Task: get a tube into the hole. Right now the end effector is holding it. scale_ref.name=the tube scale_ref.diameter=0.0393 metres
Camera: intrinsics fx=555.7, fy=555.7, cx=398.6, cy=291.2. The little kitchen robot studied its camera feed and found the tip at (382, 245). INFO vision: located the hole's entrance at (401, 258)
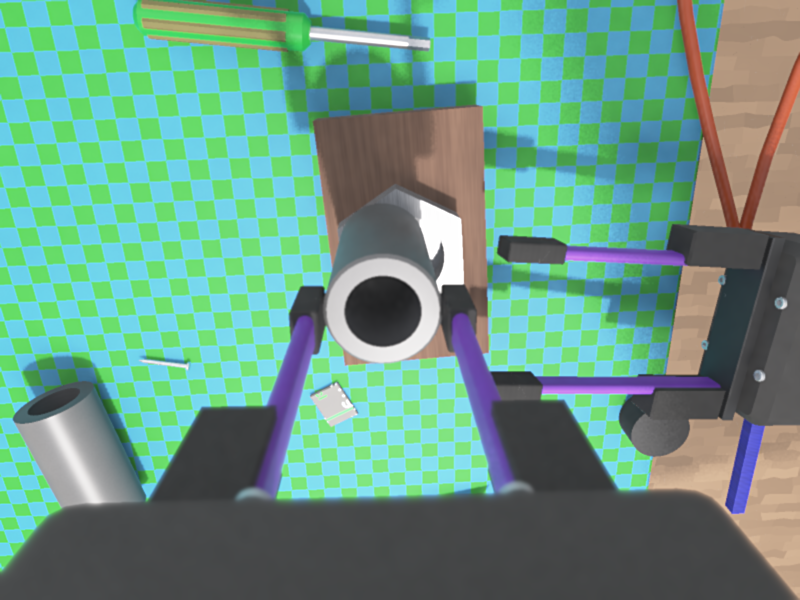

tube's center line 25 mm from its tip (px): (382, 262)
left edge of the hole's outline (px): (358, 261)
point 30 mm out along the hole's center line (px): (404, 279)
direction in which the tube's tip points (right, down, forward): [-0.03, -0.36, 0.93]
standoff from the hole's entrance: 0.0021 m
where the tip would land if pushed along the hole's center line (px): (382, 244)
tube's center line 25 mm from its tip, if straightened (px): (382, 262)
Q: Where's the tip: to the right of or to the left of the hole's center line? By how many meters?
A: 0.0085 m left
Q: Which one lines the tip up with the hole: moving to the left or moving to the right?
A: right
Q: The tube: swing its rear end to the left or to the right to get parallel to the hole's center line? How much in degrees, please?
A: 0°
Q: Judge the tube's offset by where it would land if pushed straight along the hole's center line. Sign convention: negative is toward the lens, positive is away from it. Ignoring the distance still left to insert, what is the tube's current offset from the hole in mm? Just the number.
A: -7.3
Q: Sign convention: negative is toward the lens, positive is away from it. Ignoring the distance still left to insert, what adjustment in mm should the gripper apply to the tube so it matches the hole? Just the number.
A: 7.3
